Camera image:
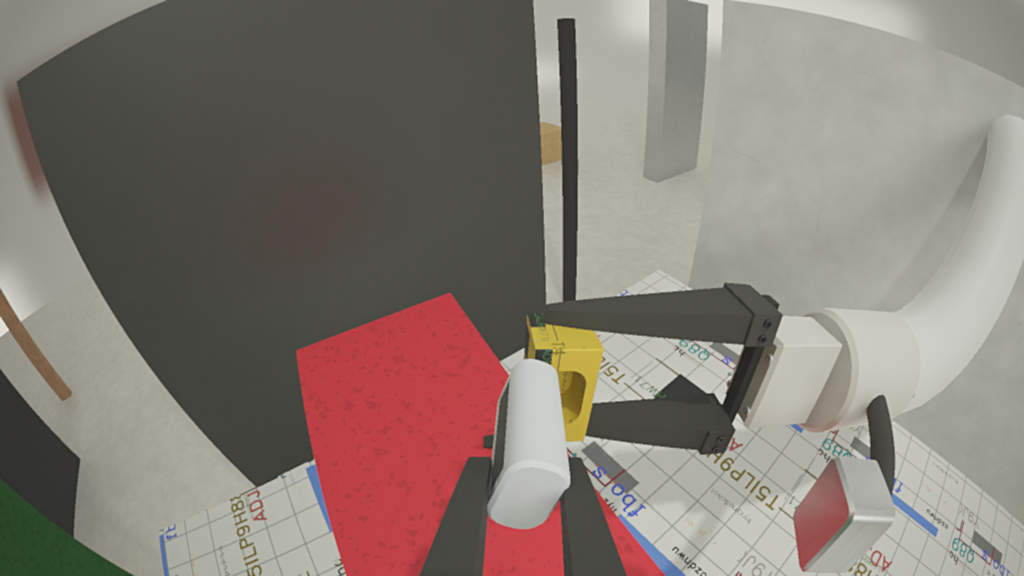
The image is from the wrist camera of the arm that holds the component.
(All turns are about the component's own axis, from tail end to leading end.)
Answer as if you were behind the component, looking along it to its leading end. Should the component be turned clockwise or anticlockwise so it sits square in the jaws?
Anticlockwise
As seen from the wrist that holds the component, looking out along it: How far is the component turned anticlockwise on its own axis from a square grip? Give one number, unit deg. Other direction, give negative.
-21
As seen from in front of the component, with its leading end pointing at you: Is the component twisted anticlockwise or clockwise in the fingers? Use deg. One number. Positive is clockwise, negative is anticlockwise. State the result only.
-21
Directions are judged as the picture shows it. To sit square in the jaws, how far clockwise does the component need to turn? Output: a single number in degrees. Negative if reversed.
-21
